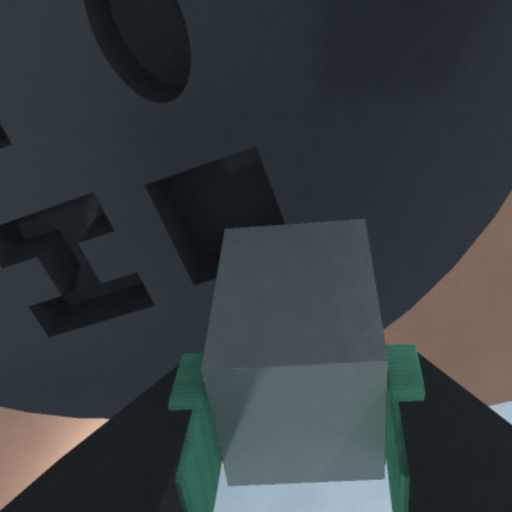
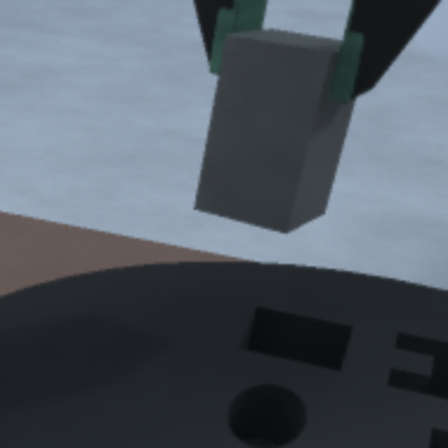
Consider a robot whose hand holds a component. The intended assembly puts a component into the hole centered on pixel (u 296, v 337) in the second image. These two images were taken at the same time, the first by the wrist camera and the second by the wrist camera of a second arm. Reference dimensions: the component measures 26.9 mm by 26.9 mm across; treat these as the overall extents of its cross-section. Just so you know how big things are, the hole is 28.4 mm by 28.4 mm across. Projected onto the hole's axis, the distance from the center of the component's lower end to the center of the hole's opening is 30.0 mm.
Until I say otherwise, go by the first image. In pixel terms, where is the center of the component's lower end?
(299, 282)
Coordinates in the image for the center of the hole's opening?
(222, 220)
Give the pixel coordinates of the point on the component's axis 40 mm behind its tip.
(300, 424)
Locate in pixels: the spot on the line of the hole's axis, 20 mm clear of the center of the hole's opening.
(211, 258)
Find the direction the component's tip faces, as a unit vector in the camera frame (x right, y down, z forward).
[0.01, -0.66, 0.75]
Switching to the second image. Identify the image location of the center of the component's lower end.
(260, 212)
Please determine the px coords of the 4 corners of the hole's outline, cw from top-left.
(257, 306), (353, 326), (340, 371), (237, 348)
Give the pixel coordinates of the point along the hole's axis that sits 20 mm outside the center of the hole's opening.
(314, 269)
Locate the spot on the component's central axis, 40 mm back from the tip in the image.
(298, 44)
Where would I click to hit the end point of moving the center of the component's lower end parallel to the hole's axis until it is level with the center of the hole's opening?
(238, 314)
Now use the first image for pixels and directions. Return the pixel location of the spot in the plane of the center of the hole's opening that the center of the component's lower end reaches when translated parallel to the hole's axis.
(302, 222)
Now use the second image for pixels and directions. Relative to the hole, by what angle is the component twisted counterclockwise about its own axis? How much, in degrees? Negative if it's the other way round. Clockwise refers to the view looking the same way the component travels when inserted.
-15
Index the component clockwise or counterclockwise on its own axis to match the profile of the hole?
counterclockwise
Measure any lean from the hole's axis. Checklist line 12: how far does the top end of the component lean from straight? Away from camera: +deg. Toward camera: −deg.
5°
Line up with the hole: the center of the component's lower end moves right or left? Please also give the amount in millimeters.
right, 17.7 mm
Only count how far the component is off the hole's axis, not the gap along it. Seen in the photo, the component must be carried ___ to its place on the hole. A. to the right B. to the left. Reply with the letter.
A
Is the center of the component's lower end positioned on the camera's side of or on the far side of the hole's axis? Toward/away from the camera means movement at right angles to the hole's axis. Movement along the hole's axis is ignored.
far side
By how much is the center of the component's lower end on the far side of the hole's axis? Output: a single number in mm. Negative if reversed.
+8.0
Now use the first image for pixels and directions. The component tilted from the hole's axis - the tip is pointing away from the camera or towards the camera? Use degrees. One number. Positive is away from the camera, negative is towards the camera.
-5
